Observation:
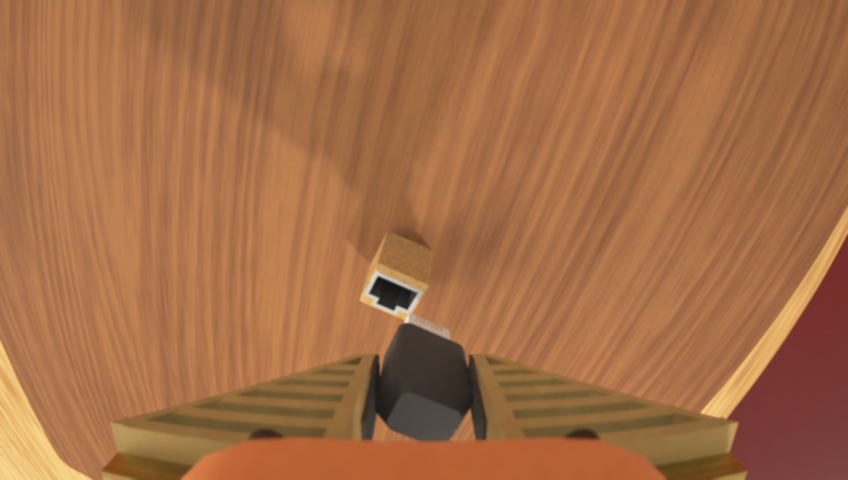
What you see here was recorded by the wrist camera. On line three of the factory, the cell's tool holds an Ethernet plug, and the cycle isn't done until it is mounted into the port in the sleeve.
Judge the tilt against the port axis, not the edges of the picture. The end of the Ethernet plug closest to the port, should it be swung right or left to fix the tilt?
It should be swung right.

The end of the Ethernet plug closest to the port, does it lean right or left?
It leans left.

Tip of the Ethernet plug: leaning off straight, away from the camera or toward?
Away

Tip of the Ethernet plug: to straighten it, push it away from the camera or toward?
Toward

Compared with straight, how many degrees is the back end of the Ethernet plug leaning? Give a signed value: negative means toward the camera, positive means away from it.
-21°

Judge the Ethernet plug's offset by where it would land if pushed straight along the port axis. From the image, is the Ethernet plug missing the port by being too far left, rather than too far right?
No

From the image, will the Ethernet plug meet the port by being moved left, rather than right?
Yes

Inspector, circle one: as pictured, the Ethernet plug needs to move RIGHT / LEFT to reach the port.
Left

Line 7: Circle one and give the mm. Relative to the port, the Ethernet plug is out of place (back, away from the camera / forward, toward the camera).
Back, away from the camera, 3 mm
